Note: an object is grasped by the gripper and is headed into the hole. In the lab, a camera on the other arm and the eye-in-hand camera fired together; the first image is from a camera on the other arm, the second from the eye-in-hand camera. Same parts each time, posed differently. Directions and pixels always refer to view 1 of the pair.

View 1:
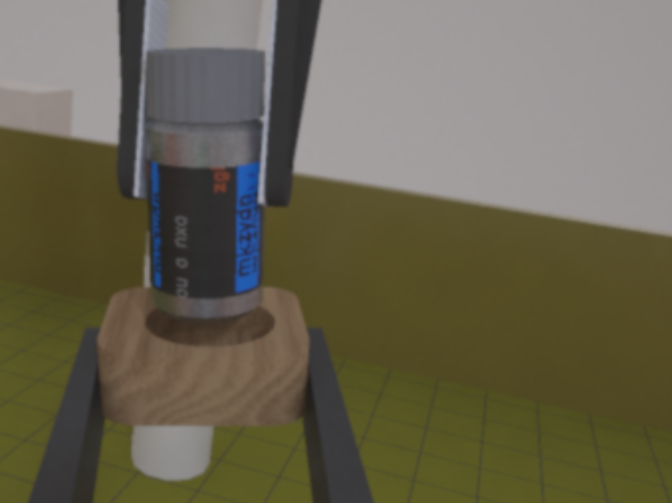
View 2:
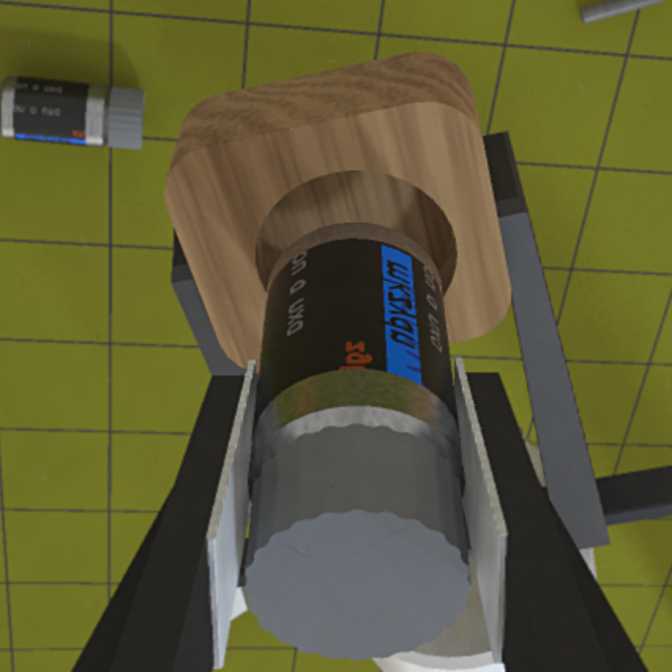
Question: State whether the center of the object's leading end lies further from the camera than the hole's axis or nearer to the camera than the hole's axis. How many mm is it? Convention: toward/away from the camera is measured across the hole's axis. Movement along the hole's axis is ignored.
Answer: nearer, 1.9 mm

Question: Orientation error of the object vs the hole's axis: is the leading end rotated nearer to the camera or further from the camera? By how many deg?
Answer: 0°

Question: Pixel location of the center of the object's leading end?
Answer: [206, 305]

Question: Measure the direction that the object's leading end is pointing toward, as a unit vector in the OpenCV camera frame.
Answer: [0.00, 0.93, 0.36]

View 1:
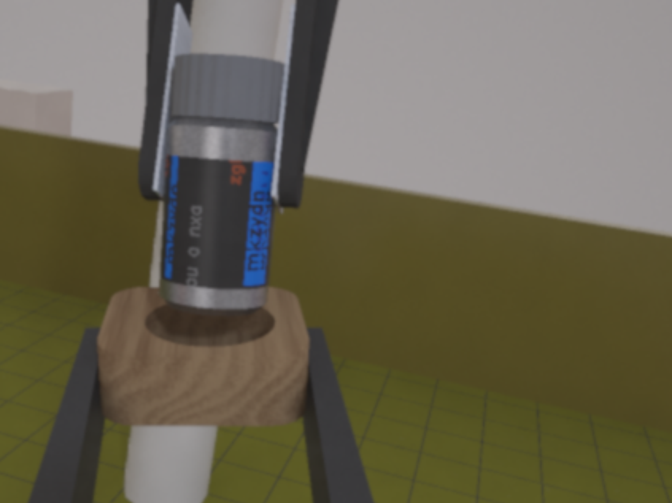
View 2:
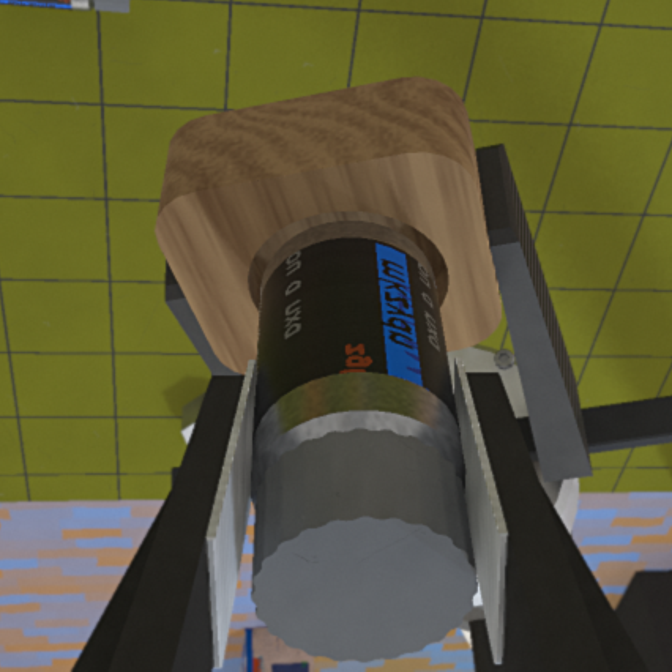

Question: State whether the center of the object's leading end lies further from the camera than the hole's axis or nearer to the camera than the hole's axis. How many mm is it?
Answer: further, 2.5 mm

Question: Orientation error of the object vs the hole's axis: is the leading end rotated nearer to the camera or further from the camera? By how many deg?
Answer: nearer, 10°

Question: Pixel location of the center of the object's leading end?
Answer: [212, 306]

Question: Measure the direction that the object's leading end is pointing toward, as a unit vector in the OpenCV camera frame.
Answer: [-0.07, 0.98, 0.20]

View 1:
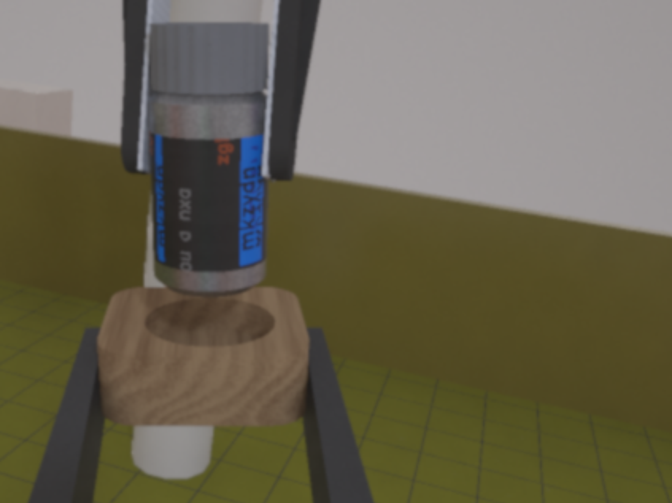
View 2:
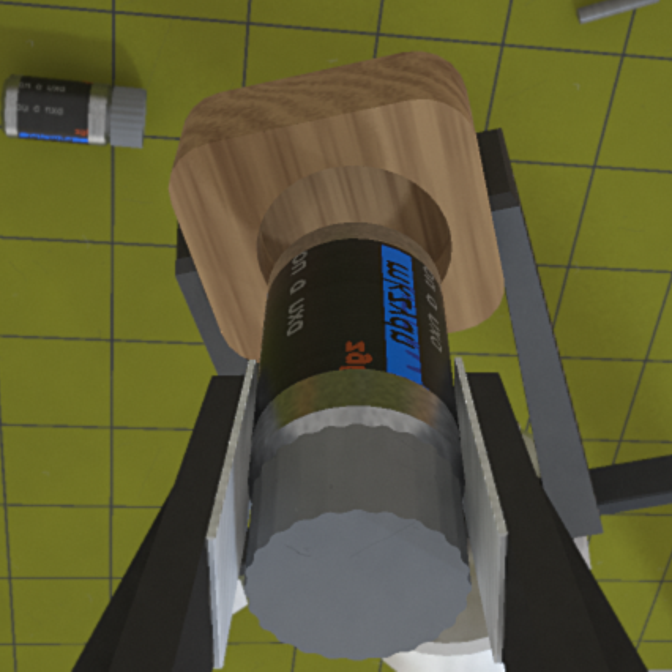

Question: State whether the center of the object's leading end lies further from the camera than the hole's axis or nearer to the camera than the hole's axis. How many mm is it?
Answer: 0.0 mm

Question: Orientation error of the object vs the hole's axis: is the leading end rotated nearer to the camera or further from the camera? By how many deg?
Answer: 0°

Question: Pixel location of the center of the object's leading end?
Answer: [209, 281]

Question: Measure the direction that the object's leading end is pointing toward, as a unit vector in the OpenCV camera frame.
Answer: [0.00, 0.93, 0.36]

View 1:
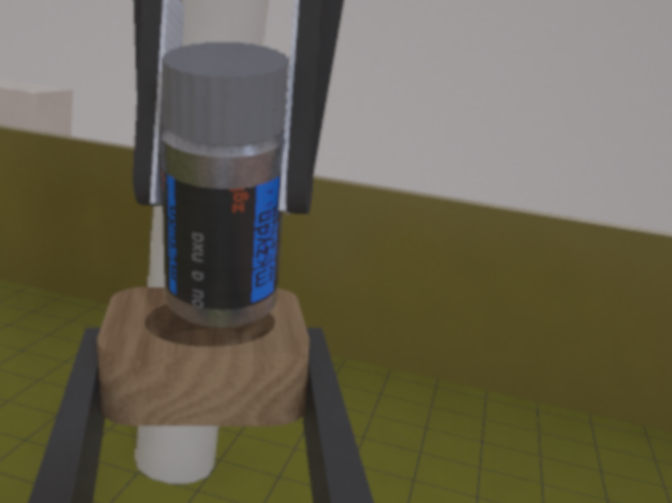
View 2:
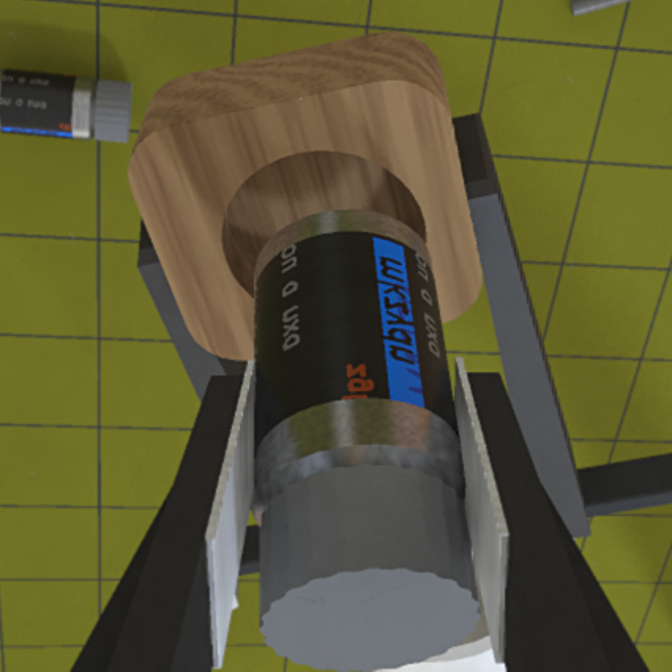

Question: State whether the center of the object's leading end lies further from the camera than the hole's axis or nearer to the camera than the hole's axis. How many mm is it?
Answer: nearer, 1.3 mm

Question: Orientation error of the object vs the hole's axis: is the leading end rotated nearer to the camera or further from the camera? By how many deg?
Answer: further, 12°

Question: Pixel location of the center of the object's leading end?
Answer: [220, 302]

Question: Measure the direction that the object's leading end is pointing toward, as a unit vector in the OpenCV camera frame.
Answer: [-0.01, 0.84, 0.54]

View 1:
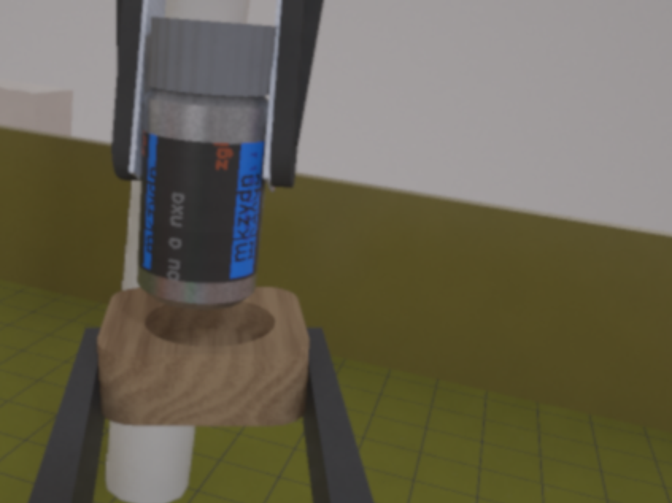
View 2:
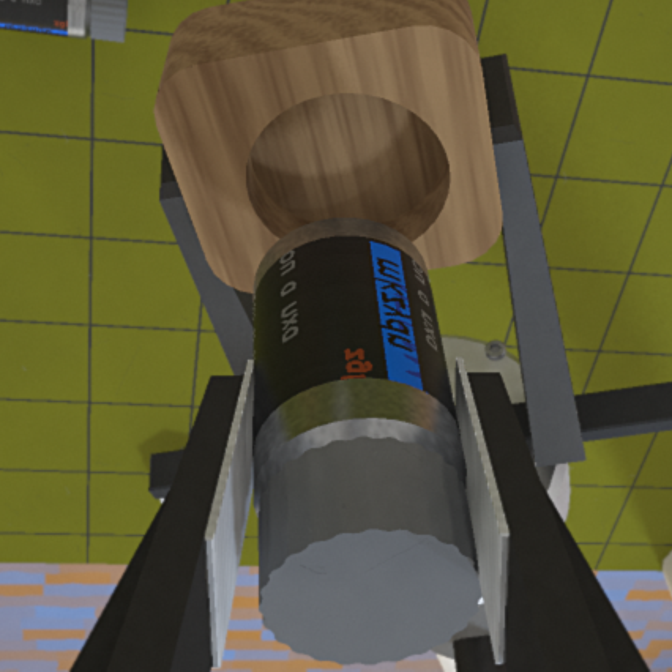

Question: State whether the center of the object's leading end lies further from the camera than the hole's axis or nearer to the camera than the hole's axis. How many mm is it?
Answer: nearer, 9.2 mm

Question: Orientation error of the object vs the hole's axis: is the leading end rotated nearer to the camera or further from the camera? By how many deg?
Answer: nearer, 1°

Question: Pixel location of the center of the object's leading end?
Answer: [195, 292]

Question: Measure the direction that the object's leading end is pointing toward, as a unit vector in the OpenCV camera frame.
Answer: [-0.07, 0.94, 0.34]
